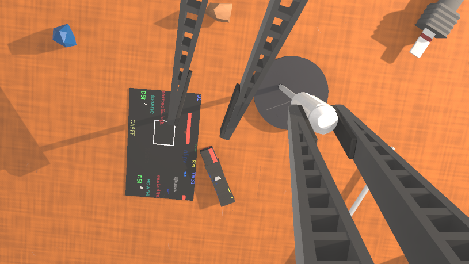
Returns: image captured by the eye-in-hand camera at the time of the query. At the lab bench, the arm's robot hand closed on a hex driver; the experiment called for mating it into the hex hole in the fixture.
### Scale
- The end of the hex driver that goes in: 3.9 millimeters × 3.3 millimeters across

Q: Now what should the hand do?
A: Twist the hex driver 15° counterclockwise, as seen from its rear end. Then guide it straight in.

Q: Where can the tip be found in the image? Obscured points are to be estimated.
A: [280, 86]

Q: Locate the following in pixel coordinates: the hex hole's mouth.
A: [280, 86]

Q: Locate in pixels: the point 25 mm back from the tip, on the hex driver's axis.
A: [286, 90]

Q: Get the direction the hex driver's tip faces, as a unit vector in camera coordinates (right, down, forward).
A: [0.00, -0.20, 0.98]

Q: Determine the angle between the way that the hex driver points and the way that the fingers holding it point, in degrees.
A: 14

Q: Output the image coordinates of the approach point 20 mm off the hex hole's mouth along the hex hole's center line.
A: [284, 89]

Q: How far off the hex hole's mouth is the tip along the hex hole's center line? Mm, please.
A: Can't tell exactly when looking along the axis: probably 0 to 22 mm. A look from the side would help.

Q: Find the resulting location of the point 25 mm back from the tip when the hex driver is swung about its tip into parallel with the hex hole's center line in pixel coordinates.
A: [286, 90]

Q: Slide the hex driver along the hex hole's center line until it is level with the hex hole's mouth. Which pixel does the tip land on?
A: [280, 86]
